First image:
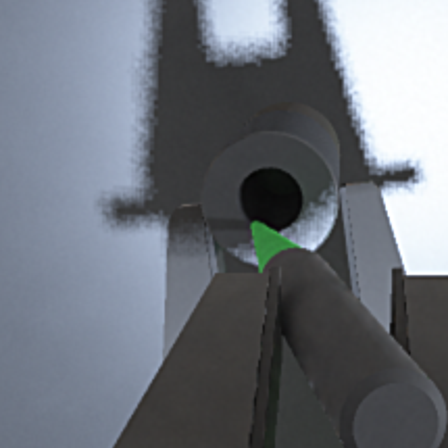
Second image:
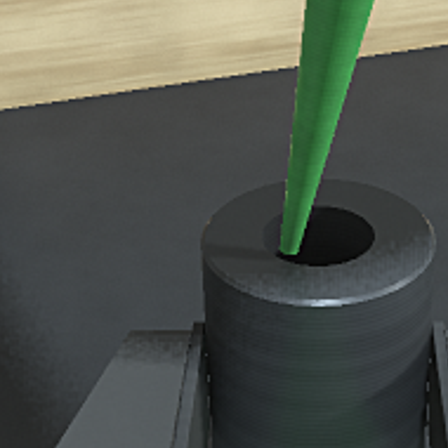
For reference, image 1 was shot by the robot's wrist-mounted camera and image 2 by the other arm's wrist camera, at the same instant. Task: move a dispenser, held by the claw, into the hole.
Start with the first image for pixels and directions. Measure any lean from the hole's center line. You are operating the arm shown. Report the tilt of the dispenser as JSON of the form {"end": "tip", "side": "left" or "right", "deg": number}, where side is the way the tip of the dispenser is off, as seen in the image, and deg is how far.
{"end": "tip", "side": "left", "deg": 10}
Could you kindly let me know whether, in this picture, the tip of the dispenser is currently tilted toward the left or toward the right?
The tip is tilted toward the left.
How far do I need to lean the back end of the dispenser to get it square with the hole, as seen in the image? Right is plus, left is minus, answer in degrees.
-10°
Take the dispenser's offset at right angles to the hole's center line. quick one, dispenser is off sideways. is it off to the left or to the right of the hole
to the left
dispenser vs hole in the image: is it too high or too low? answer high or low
low
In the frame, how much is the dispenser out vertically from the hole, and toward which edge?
4 mm, toward the bottom edge
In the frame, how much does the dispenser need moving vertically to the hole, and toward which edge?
4 mm, toward the top edge
